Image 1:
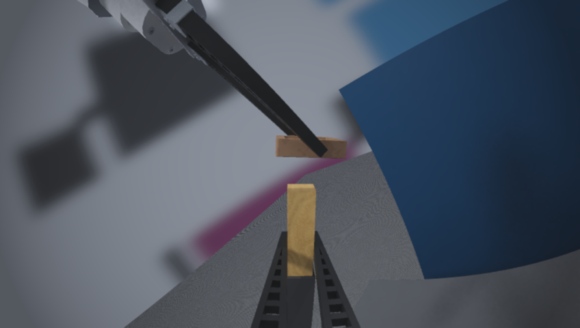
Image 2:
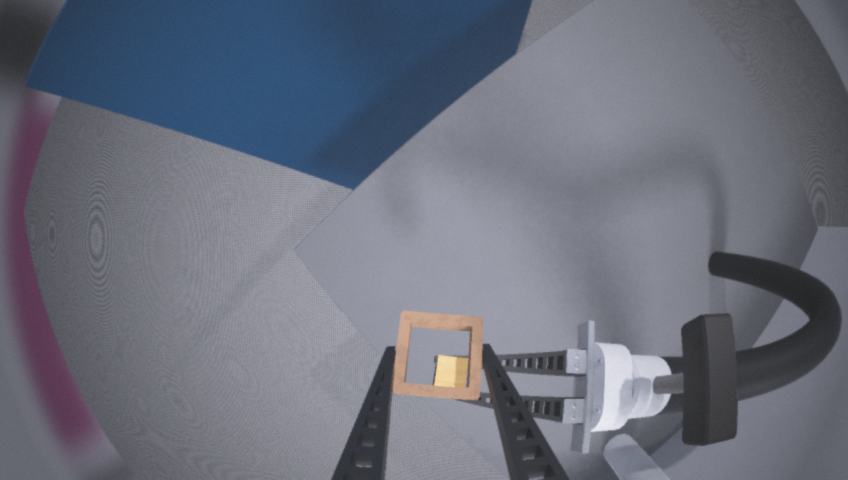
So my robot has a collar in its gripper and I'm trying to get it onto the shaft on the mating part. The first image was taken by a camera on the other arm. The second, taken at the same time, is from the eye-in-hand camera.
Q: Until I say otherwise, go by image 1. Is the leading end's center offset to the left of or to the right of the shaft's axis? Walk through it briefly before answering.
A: Leading end at (307, 153), shaft at (301, 187)
Gap along the axis ≈ 18.6 mm
Pushed straight on, it lands at (306, 184)
Its miss has a component of 5.7 px to the right
Scale that way ≈ 1.71 px/mm
Offset = 5.7 / 1.71 = 3.3 mm
Answer: right
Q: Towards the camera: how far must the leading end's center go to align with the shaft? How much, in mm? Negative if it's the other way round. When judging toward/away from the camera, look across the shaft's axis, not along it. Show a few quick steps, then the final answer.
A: Leading end at (307, 153), shaft at (301, 187)
Gap along the axis ≈ 18.6 mm
Pushed straight on, it lands at (306, 184)
Its miss has a component of 3.2 px further from the camera
Scale that way ≈ 0.41 px/mm
Offset = 3.2 / 0.41 = 7.8 mm
Answer: 7.8
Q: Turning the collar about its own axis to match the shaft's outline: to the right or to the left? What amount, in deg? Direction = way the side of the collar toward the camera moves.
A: left, 3°
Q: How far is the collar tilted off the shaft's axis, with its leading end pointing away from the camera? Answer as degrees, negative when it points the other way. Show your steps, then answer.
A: If it were straight, the collar would be seen about 84° from end-on
It's seen about 83° from end-on
Its back end leans 84 - 83 = 1° nearer to the camera, so its leading end points further from the camera
Answer: 1
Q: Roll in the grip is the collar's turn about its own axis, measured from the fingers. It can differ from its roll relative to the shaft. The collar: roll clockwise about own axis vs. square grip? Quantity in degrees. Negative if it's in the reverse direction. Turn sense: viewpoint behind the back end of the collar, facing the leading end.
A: 7
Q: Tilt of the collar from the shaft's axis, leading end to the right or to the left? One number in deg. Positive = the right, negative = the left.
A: -2
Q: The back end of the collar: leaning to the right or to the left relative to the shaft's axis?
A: right
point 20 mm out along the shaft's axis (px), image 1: (301, 152)
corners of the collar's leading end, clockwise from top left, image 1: (276, 149), (330, 150), (346, 158), (275, 156)
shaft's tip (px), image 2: (451, 371)
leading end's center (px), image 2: (438, 357)
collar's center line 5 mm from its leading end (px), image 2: (438, 355)
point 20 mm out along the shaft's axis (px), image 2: (453, 367)
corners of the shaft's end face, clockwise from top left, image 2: (438, 355), (468, 358), (464, 387), (434, 384)
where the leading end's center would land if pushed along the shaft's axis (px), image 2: (438, 362)
